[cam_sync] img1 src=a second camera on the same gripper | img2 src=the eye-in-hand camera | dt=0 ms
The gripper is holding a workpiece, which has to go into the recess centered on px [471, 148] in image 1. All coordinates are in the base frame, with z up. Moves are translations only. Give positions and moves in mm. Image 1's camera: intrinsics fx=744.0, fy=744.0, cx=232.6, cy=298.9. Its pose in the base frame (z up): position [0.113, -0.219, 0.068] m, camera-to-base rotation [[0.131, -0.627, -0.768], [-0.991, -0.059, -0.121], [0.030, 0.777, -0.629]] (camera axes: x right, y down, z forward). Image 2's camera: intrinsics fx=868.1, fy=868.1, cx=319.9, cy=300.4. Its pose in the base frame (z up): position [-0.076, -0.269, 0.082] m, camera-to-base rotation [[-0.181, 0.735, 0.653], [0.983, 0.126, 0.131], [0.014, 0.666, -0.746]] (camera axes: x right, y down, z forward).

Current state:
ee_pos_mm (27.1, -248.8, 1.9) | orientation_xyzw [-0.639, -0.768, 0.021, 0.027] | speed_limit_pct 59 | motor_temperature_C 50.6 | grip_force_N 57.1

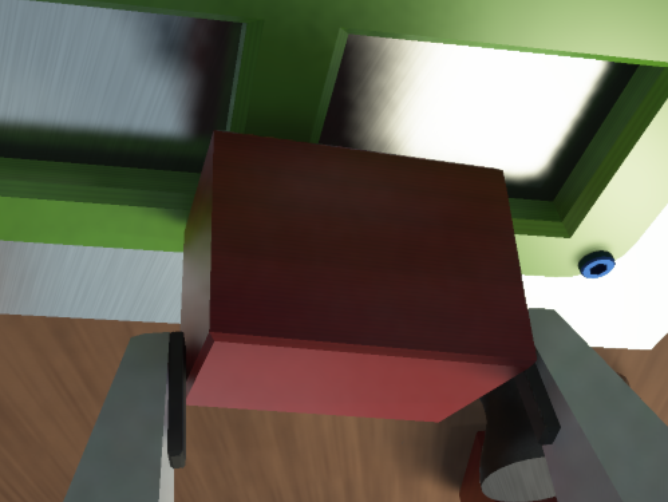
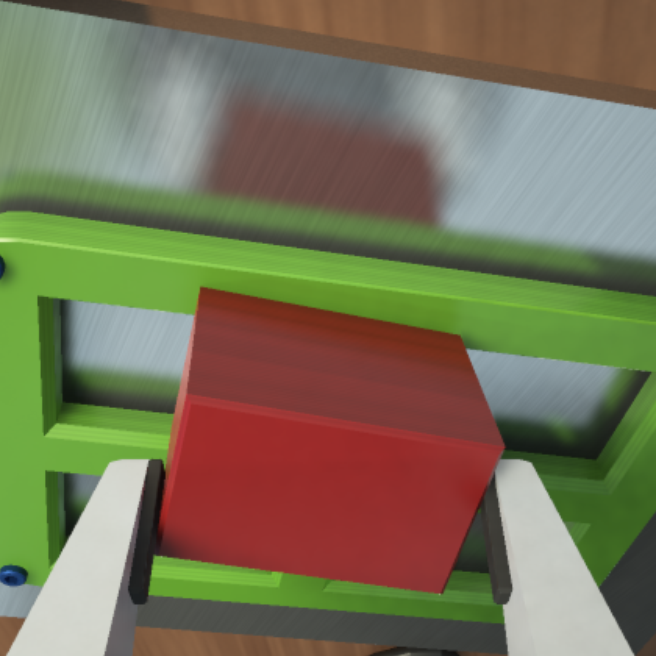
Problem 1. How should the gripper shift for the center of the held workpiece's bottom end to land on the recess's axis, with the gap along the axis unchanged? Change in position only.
(9.7, -20.8, 0.0)
